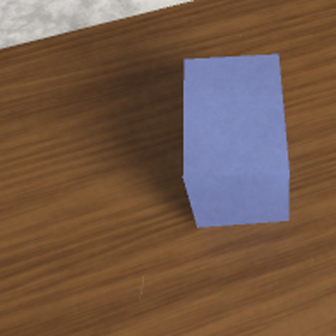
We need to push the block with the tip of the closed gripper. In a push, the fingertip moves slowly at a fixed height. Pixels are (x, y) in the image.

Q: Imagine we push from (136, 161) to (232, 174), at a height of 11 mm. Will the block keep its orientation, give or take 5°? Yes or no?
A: No
